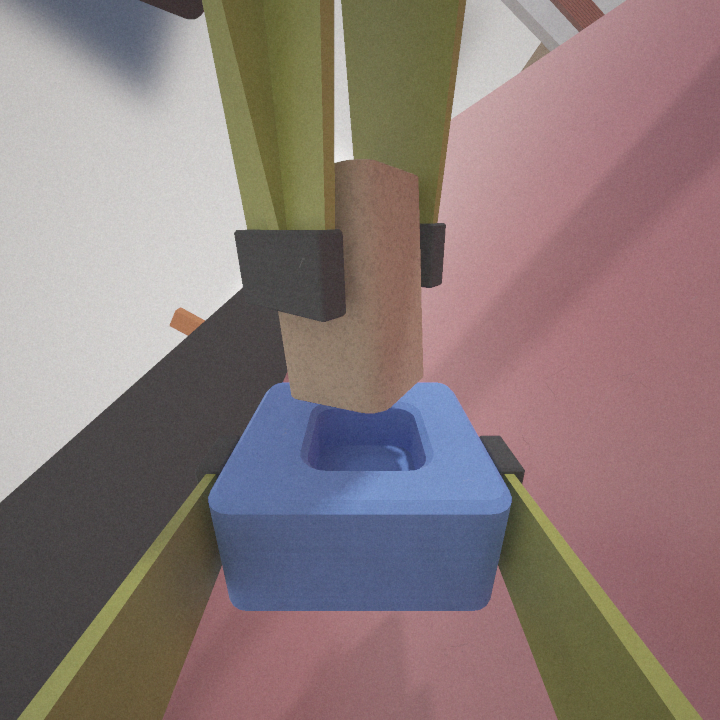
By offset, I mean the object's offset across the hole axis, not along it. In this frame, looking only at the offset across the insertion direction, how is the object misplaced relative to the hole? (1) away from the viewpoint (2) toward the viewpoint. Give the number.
1

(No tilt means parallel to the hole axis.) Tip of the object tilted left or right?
Right

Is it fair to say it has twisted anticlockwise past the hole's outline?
No

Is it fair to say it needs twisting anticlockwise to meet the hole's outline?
Yes

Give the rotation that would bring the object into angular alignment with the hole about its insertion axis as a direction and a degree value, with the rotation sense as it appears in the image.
anticlockwise 31 deg

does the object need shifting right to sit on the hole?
yes

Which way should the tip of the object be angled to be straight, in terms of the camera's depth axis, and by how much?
Away from the camera, 4°

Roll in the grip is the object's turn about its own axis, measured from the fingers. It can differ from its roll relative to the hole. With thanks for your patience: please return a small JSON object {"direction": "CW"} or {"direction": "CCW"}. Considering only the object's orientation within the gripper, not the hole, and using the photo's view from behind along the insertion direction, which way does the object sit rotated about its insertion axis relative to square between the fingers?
{"direction": "CCW"}

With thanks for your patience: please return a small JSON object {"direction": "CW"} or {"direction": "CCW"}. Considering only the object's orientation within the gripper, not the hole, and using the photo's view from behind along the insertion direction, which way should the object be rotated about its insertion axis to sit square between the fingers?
{"direction": "CW"}
